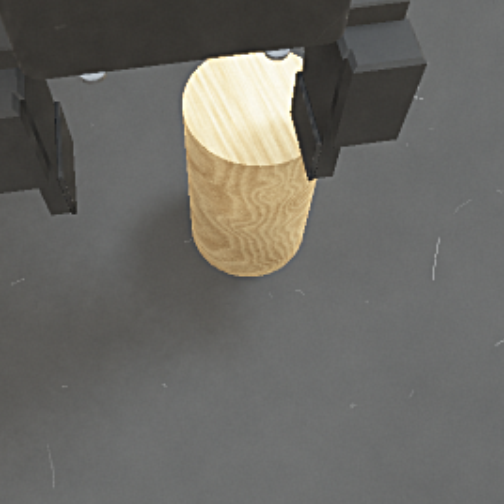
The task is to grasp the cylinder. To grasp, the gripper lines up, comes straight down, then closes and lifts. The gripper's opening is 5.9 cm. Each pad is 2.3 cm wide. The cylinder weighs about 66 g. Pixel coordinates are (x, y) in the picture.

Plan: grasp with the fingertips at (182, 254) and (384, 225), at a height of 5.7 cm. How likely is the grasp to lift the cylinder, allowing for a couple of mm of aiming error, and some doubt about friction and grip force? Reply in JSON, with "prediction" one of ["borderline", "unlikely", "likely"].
{"prediction": "unlikely"}
